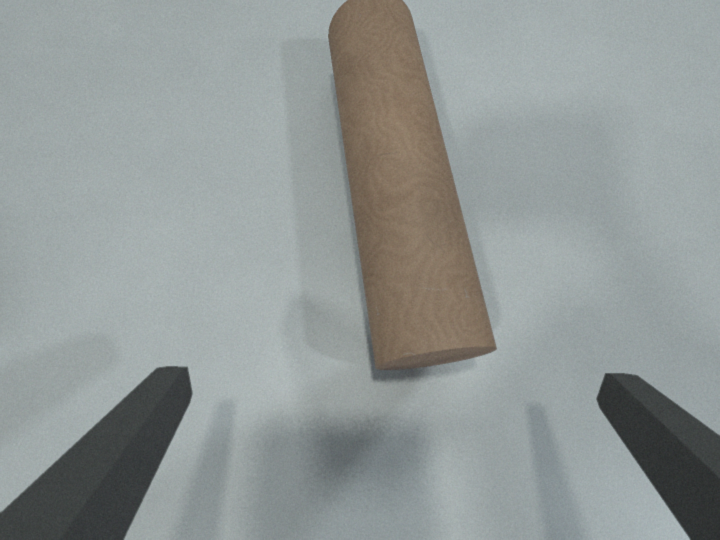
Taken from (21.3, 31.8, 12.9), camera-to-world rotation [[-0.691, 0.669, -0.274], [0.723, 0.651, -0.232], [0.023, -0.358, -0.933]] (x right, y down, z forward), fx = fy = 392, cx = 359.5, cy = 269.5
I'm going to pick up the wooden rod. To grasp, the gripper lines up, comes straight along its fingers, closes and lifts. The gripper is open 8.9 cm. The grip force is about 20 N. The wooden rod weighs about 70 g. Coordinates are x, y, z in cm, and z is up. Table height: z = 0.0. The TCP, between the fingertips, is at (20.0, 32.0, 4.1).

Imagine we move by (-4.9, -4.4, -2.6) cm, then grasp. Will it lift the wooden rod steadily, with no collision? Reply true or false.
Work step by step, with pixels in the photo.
Open fingertips: (256, 185) and (518, 191)
Their height above the table: 1.5 cm
Way in: clear.
The fingers overlap it by 3.1 cm from their tips.
Width at the pads: 3.5 cm
Once gripped, the pads press on it about 5° from head-on.
Weight: about 70 g
Center of mass: (397, 169)
The pads can hold that.
Answer: true
